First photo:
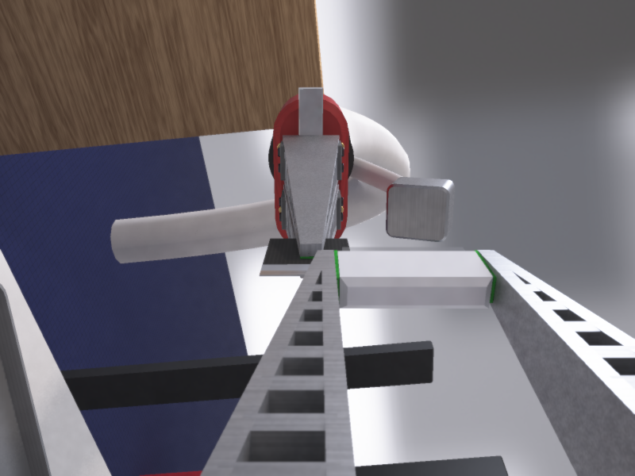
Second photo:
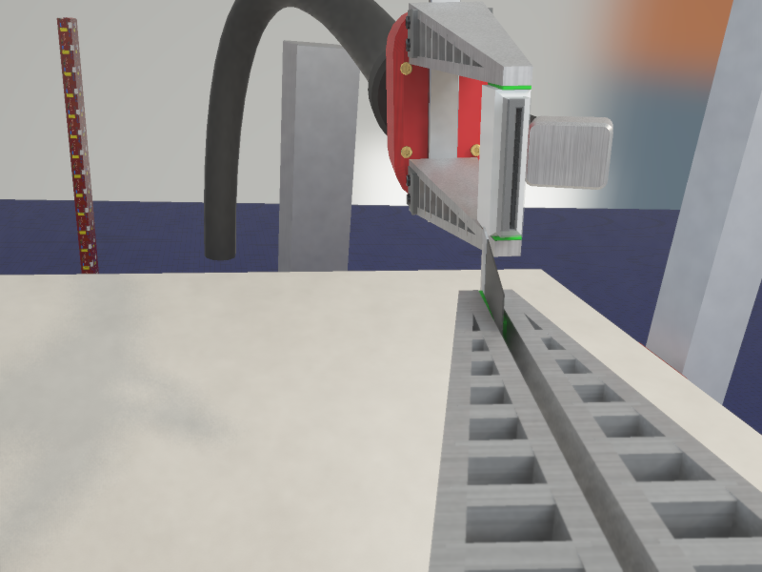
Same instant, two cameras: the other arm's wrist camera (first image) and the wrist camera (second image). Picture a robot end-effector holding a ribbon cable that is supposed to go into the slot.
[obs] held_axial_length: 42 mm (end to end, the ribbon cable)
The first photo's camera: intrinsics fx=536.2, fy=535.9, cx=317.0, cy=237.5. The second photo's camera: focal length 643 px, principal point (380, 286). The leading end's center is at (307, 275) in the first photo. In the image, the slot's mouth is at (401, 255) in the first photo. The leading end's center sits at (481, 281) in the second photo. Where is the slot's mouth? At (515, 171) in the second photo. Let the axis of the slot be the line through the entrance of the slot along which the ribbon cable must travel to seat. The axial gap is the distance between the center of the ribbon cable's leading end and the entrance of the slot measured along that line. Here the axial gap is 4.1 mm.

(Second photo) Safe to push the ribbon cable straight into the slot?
Not yet. Swing the ribbon cable's tail end 6.8 degrees right, pivoting on its leading end. Shift the ribbon cable 0.75 cm right and 2.64 cm up in the image. Then slide it straight in.
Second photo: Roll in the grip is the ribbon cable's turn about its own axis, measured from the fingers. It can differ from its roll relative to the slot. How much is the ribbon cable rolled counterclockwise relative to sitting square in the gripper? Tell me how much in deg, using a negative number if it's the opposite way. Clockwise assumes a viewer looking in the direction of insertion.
0.0
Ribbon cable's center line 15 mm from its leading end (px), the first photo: (308, 260)
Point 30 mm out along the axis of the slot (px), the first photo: (388, 219)
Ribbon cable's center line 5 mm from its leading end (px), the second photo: (483, 288)
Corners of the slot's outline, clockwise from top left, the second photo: (516, 108), (522, 108), (514, 229), (509, 229)
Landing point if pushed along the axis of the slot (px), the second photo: (478, 275)
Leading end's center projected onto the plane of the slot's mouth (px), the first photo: (307, 281)
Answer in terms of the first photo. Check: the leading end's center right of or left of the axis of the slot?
Left
